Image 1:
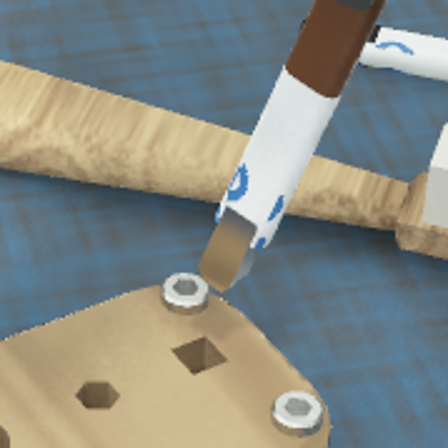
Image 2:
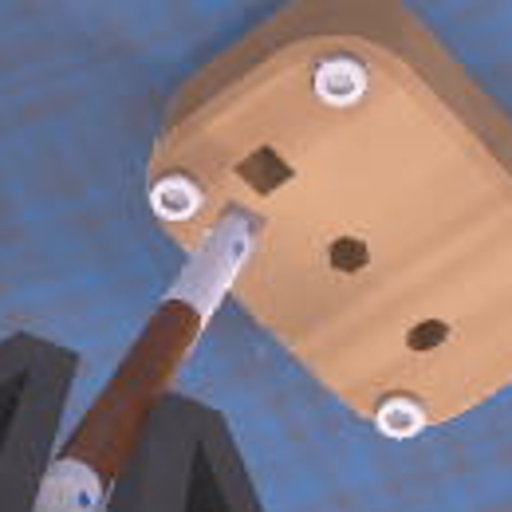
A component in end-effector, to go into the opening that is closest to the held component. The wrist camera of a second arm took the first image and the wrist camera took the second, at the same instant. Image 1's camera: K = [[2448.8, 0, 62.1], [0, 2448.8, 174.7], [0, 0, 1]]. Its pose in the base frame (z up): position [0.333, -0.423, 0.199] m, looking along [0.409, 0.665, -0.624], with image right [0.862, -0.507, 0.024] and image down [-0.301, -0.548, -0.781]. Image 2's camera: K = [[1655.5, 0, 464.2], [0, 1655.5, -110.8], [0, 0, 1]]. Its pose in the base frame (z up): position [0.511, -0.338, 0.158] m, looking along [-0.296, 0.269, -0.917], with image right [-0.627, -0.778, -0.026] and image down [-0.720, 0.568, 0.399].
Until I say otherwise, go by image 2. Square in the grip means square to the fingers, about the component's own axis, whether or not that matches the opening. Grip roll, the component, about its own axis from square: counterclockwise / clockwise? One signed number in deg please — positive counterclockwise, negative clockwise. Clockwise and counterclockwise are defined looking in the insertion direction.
-1
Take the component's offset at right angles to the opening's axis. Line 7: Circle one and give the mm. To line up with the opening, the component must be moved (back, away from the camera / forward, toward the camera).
Back, away from the camera, 1.1 mm
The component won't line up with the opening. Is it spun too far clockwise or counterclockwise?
It's spun 24° too far counterclockwise.
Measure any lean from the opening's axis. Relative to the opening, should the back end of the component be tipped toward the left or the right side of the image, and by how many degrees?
Toward the right side, 7 degrees
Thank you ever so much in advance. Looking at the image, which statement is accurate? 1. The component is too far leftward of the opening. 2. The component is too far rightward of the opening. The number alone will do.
1
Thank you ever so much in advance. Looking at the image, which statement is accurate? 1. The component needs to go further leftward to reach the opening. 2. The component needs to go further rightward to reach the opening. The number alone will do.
2
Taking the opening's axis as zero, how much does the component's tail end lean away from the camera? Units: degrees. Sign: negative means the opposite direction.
-15
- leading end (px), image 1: (217, 281)
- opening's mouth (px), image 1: (199, 355)
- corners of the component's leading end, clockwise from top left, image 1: (203, 279), (214, 271), (231, 283), (220, 292)
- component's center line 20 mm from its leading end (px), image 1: (282, 143)
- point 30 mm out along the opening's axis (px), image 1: (216, 144)
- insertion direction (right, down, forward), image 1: [-0.02, 0.78, 0.62]
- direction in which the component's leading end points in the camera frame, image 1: [-0.31, 0.75, 0.59]
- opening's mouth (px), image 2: (264, 170)
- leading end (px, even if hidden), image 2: (243, 220)
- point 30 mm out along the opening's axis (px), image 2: (217, 361)
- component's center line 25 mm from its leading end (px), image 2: (181, 318)
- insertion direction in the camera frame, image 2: [0.03, -0.40, 0.92]
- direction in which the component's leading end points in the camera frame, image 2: [0.07, -0.13, 0.99]
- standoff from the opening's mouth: 10.7 mm
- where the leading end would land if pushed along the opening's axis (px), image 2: (258, 160)
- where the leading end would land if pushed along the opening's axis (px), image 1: (211, 353)
